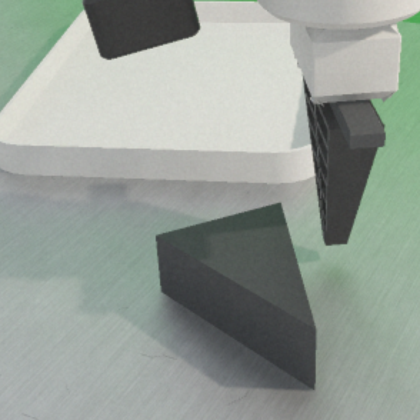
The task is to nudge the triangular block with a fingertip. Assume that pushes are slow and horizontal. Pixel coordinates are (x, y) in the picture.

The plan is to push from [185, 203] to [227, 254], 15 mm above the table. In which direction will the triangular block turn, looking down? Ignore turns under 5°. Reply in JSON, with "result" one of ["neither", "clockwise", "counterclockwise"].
{"result": "neither"}
